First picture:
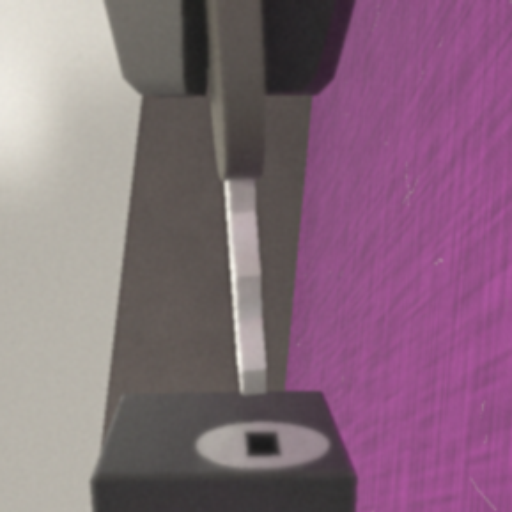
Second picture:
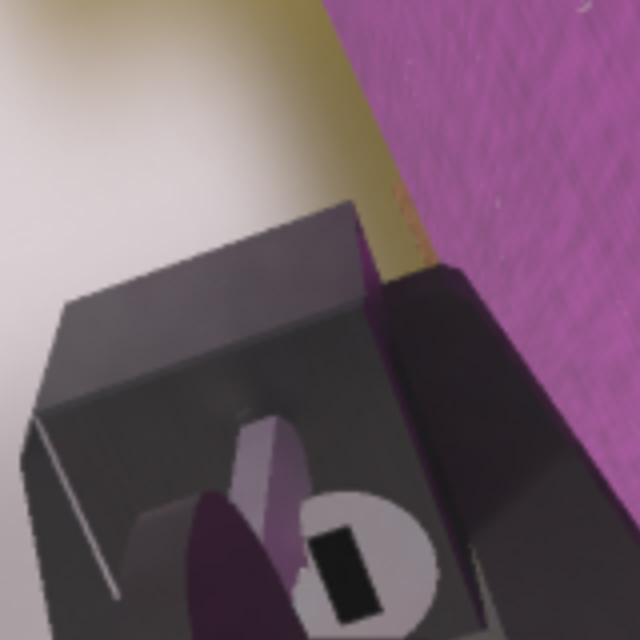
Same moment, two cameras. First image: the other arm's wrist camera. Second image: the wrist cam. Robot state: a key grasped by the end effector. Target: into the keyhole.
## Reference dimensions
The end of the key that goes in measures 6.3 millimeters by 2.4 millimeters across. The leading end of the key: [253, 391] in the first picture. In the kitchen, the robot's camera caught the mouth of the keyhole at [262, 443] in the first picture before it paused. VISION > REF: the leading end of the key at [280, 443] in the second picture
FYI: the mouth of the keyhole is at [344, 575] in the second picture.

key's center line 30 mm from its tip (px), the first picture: [232, 74]
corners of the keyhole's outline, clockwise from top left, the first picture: [244, 431], [277, 431], [282, 457], [246, 457]
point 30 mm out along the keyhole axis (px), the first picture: [263, 89]
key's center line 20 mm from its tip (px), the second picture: [263, 601]
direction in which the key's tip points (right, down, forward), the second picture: [0.07, -0.44, 0.89]
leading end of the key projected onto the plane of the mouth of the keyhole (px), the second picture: [280, 432]
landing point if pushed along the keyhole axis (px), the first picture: [253, 408]
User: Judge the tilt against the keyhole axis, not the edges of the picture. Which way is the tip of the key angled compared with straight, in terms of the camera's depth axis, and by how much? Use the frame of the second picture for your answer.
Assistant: Toward the camera, 2°
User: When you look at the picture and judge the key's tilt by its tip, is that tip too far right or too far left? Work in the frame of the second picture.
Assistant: The tip is too far right.
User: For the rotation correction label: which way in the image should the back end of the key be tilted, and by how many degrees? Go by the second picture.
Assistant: Right, 3°
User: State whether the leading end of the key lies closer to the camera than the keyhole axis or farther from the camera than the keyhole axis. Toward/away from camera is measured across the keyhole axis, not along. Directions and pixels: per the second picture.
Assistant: closer
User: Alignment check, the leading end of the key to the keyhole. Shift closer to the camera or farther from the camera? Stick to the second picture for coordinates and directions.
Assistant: farther
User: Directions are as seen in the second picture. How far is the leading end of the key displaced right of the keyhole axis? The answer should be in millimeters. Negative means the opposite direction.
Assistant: -4
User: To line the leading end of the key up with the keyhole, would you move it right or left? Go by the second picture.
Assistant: right
